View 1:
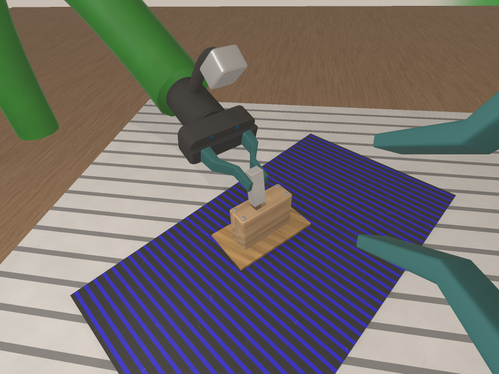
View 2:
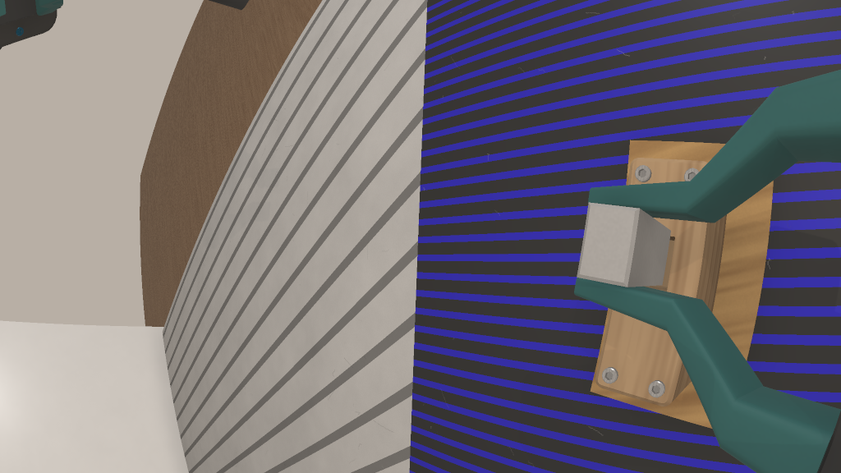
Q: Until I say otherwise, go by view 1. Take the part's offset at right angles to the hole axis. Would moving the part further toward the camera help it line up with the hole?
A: No
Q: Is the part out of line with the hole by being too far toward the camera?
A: Yes
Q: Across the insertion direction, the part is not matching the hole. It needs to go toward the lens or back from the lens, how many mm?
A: Back from the lens, 1 mm.
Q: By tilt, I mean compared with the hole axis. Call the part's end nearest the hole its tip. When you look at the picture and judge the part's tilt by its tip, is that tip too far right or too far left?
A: The tip is too far right.
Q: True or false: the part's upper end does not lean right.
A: true
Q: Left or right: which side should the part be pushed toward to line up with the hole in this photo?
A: right
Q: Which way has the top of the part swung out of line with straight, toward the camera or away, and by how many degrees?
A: Away from the camera, 3.3°
